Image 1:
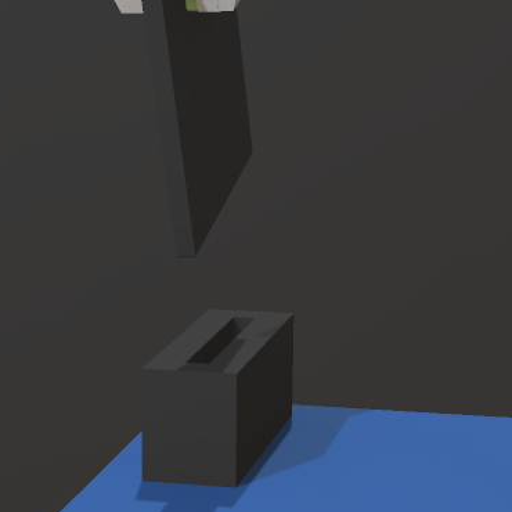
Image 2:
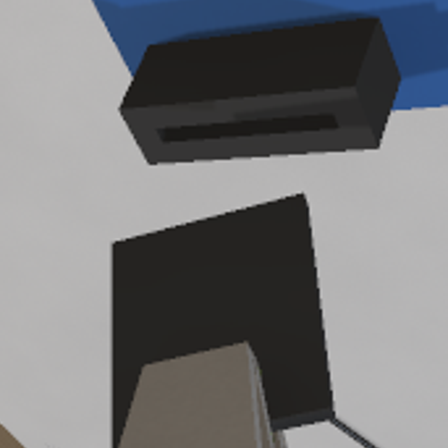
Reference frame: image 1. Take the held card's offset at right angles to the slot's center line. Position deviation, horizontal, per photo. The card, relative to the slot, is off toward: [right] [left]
Left
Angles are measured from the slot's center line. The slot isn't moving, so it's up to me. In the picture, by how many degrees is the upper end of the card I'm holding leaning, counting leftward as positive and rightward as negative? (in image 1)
6.6°
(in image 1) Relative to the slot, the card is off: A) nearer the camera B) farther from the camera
B
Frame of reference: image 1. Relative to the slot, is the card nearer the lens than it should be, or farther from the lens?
Farther
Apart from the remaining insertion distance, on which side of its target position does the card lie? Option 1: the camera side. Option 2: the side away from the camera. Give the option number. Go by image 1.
2
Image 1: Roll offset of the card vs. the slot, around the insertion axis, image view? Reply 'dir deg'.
cw 3.8
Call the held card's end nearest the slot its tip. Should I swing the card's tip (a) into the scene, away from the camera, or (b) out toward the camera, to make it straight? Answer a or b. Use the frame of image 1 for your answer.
b
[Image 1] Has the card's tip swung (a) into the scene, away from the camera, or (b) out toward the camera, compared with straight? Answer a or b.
a
